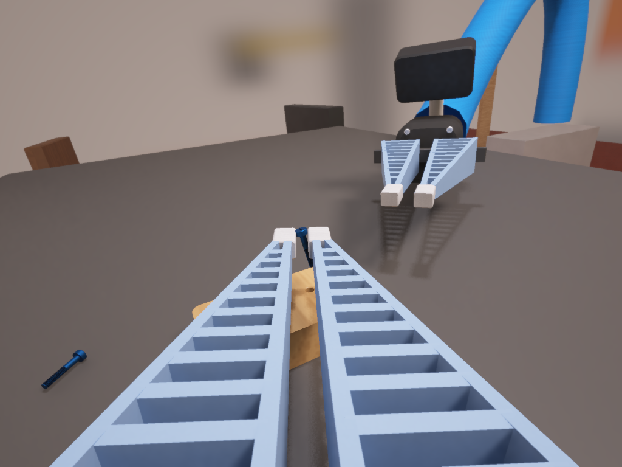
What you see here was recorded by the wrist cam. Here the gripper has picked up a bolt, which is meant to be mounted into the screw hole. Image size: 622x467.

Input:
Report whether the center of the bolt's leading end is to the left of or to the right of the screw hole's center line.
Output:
Right
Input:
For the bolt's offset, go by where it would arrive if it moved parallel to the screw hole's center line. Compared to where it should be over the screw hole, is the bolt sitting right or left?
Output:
right
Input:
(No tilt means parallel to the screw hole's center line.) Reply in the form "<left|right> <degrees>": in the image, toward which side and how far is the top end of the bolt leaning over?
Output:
left 11
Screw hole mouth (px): (309, 289)
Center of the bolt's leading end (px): (312, 265)
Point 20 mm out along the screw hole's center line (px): (305, 254)
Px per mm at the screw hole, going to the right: 2.0
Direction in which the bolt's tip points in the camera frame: [0.28, 0.90, 0.34]
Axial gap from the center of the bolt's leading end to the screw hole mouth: 13.5 mm
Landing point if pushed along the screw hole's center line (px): (314, 289)
